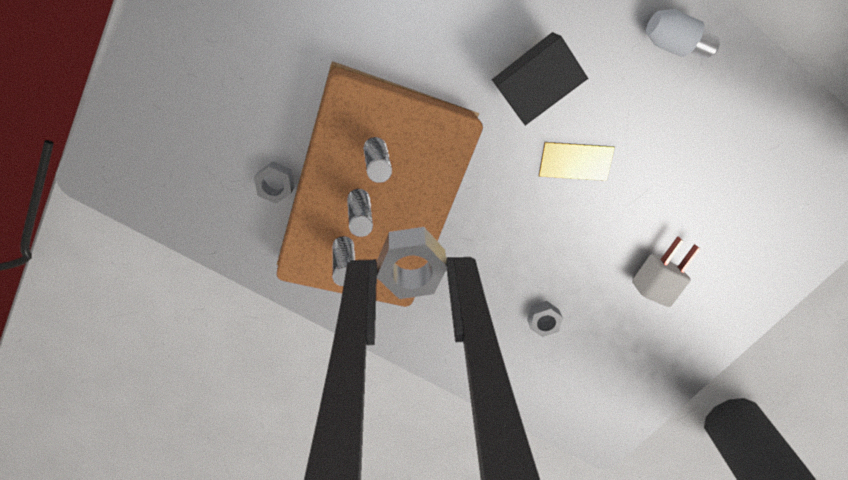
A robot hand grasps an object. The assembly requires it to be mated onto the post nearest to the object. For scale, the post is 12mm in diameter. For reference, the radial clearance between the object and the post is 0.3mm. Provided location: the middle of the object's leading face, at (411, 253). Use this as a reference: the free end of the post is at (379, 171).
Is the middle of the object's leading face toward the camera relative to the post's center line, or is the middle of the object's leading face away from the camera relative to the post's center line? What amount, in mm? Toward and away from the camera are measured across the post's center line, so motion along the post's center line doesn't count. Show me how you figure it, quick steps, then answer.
Leading end at (411, 253), post at (379, 171)
Gap along the axis ≈ 88.9 mm
Pushed straight on, it lands at (388, 159)
Its miss has a component of 10.1 px toward the camera
Scale that way ≈ 2.02 px/mm
Offset = 10.1 / 2.02 = 5.0 mm
Final answer: 5.0 mm toward
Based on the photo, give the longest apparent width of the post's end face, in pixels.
25
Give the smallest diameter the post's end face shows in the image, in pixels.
23
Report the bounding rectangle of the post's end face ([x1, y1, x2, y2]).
[367, 159, 391, 182]
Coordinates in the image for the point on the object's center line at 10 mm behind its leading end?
(412, 272)
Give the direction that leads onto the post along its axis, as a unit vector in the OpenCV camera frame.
[-0.14, -0.47, 0.87]
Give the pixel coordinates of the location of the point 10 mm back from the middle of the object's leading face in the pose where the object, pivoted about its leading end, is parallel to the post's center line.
(415, 270)
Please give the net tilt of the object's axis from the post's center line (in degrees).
7
